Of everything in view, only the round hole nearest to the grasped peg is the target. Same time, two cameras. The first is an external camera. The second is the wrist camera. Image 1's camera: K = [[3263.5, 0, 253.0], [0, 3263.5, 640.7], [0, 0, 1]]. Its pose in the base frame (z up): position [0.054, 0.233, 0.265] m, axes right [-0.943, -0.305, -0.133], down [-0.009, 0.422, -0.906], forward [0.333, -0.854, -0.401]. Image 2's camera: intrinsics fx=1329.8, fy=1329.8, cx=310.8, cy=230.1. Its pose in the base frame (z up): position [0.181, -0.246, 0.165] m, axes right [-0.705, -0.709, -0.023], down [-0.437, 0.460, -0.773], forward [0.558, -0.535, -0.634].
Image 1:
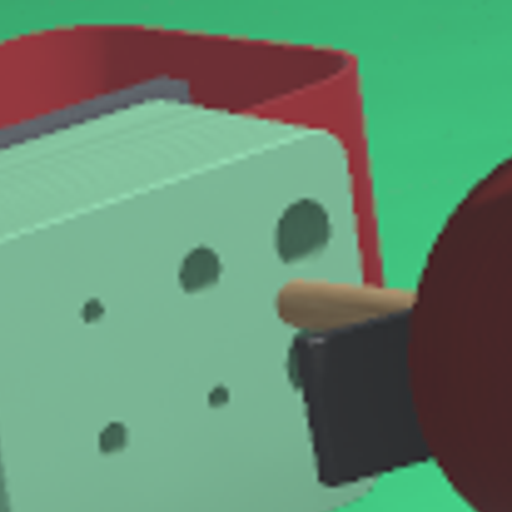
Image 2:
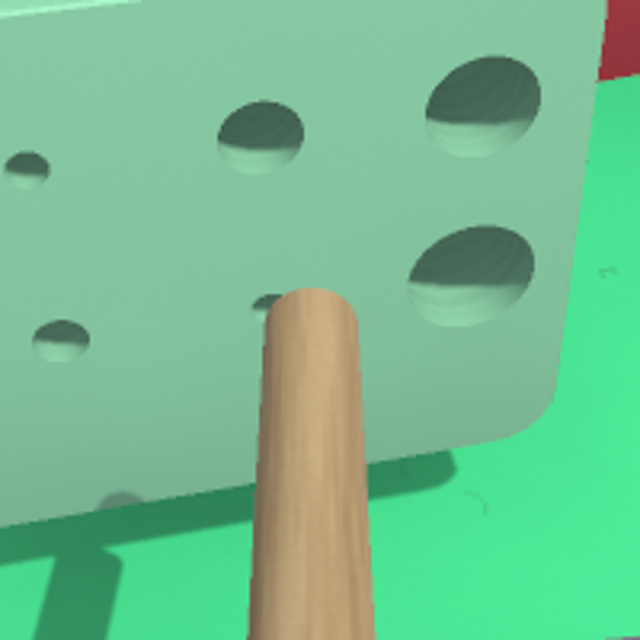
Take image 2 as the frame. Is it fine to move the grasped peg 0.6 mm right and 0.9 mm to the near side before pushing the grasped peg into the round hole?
No. Tilt the grasped peg's tail end 9 degrees right and 12 degrees to the far side, pivoting on its tip. Then make that move, and slide it straight in.
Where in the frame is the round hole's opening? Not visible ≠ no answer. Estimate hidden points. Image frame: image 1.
[200, 272]
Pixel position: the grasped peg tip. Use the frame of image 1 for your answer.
[297, 303]
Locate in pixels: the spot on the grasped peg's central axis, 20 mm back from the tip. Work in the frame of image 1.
[346, 309]
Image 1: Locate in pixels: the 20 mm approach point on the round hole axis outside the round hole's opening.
[265, 289]
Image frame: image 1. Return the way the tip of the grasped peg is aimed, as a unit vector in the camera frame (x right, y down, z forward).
[-0.43, -0.14, 0.89]
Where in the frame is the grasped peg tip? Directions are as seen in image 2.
[311, 327]
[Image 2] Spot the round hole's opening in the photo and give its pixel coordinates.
[260, 138]
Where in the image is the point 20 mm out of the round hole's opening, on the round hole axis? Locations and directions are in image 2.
[295, 252]
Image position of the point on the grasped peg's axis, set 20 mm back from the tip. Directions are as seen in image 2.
[311, 464]
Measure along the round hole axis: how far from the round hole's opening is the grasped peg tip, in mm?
30.0 mm
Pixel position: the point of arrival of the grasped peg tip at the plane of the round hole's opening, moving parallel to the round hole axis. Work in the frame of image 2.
[257, 146]
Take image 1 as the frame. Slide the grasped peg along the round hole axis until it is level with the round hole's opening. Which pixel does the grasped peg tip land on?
[199, 278]
